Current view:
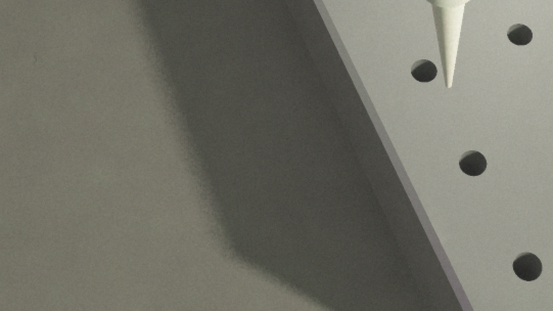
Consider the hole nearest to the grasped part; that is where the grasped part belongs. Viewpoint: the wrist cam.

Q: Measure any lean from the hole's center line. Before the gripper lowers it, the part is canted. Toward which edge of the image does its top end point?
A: Left
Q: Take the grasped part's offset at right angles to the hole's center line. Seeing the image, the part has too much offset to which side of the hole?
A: The left
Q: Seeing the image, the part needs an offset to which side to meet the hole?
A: The right
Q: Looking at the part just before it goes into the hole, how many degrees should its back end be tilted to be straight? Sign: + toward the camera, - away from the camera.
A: -6°
